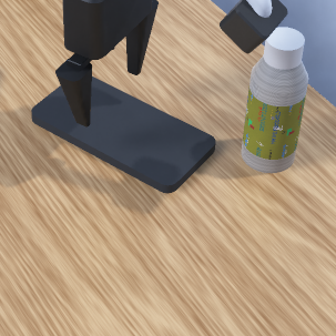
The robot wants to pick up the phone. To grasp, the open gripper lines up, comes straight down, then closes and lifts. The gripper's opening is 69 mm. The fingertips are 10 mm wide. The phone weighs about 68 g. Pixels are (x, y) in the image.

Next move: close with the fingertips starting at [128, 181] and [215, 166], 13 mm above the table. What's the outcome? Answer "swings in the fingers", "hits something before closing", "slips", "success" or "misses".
misses
